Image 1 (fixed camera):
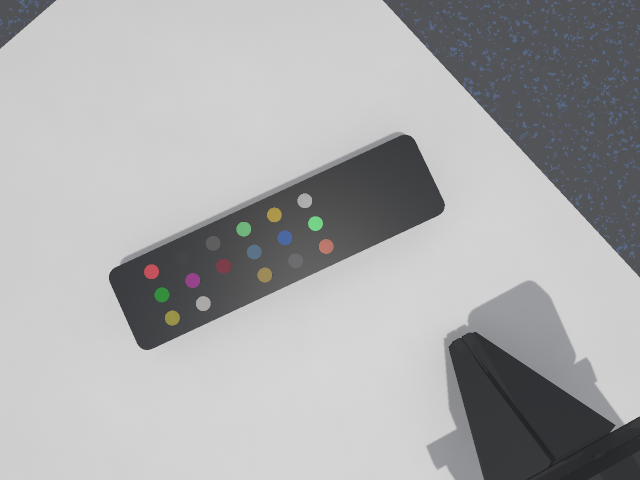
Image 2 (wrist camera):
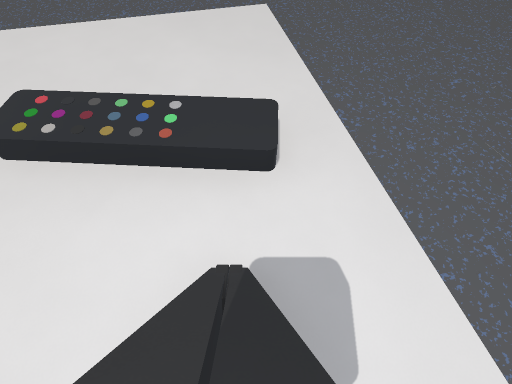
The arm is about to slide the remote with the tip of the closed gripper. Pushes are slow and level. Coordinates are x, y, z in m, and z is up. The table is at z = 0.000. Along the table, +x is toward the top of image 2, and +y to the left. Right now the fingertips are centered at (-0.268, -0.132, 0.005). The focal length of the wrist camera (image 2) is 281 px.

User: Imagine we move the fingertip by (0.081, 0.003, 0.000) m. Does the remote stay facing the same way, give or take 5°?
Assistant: No

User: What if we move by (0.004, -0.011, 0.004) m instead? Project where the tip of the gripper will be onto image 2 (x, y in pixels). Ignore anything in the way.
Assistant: (256, 260)

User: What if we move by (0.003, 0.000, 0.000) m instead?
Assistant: (230, 268)
